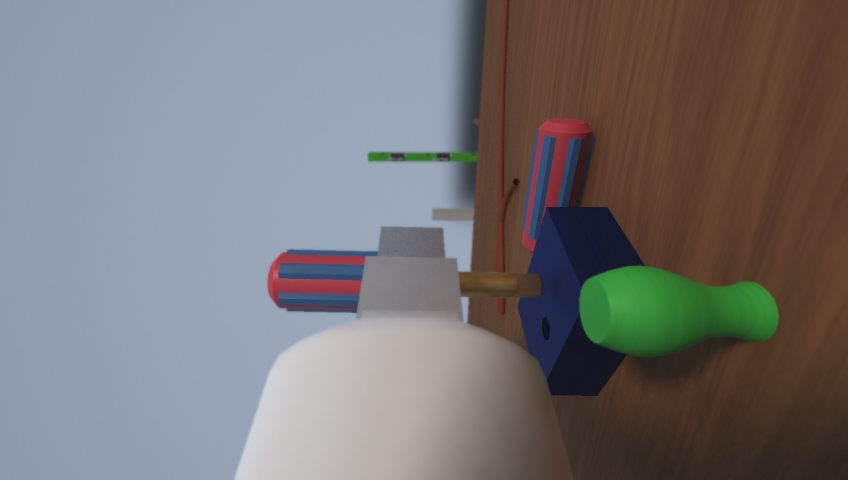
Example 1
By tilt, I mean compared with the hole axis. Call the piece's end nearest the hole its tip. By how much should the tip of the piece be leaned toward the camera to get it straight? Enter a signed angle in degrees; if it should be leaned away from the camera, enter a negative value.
2°

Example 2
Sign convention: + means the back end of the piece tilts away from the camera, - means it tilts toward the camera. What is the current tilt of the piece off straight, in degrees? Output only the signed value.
-2

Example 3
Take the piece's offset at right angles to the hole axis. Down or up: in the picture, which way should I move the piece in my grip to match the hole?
down

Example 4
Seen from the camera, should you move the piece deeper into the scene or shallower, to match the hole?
Deeper
